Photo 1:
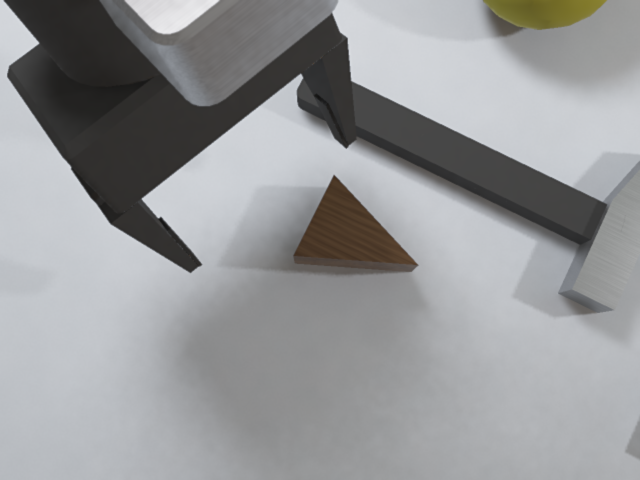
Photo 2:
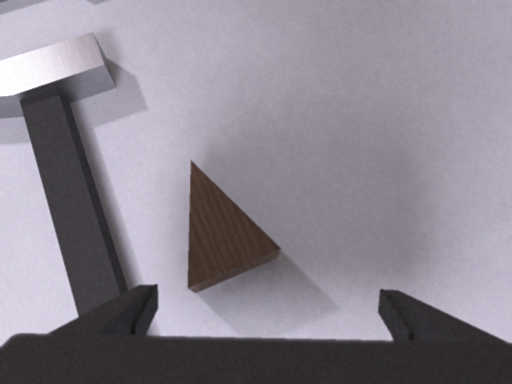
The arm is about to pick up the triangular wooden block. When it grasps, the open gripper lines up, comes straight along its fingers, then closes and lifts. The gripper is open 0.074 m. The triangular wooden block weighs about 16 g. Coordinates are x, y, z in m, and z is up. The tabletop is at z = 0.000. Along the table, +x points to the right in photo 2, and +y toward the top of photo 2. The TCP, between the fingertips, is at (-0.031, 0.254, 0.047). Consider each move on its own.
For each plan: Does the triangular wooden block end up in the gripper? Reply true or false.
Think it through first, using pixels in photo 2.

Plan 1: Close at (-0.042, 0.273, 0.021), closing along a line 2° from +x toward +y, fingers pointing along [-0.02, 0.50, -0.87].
Open fingertips: (147, 256) and (328, 249)
Their height above the table: 0.021 m
Way in: clear.
The fingers overlap it by 0.008 m from their tips.
Width at the pads: 0.036 m
Once gripped, the pads press on it head-on.
Weight: about 16 g
Center of mass: (221, 236)
The pads can hold that.
Answer: true

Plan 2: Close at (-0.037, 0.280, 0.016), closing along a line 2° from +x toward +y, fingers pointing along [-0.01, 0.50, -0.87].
Open fingertips: (164, 240) and (337, 235)
Their height above the table: 0.016 m
Way in: clear.
The fingers overlap it by 0.013 m from their tips.
Width at the pads: 0.036 m
Once gripped, the pads press on it head-on.
Weight: about 16 g
Center of mass: (221, 236)
The pads can hold that.
Answer: true

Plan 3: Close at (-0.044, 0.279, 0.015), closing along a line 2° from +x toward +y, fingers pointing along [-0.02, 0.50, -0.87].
Open fingertips: (147, 244) and (320, 237)
Their height above the table: 0.015 m
Way in: clear.
The fingers overlap it by 0.015 m from their tips.
Width at the pads: 0.036 m
Once gripped, the pads press on it head-on.
Weight: about 16 g
Center of mass: (221, 236)
The pads can hold that.
Answer: true

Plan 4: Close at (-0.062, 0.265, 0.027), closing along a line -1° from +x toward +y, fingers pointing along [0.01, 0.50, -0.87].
Open fingertips: (91, 269) and (282, 273)
Their height above the table: 0.027 m
Way in: clear.
The fingers overlap it by 0.001 m from their tips.
They meet a corner or a slope.
That's too steep for friction to hold.
Answer: false
